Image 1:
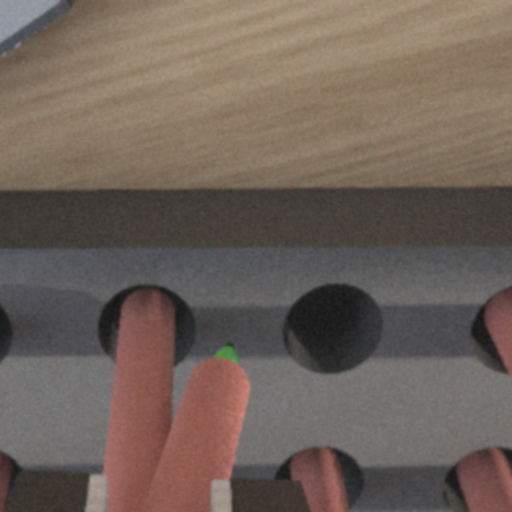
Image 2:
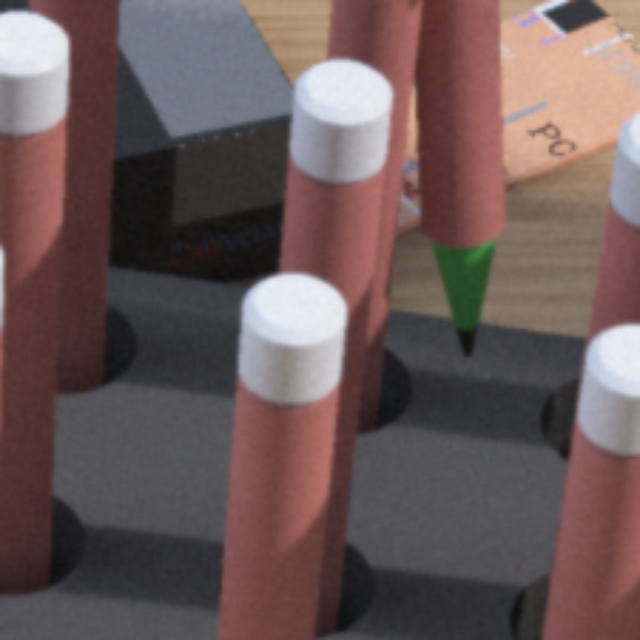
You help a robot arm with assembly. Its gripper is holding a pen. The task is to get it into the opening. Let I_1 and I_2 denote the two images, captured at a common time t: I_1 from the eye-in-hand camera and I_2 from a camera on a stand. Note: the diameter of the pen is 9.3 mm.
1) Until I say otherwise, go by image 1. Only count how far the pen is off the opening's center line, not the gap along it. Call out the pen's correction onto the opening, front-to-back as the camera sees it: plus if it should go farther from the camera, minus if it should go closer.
+3.9 mm

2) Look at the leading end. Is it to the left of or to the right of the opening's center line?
Left

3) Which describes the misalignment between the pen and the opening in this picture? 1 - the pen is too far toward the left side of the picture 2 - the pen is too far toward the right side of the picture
1

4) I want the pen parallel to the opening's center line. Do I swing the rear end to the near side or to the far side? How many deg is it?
Far side, 8°
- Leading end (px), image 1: (230, 344)
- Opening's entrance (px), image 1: (332, 330)
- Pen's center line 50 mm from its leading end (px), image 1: (189, 486)
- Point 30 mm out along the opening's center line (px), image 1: (353, 421)
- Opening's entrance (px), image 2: (614, 425)
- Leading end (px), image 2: (467, 354)
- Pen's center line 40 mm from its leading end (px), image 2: (457, 50)
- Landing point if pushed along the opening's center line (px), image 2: (462, 398)
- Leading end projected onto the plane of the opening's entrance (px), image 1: (229, 326)
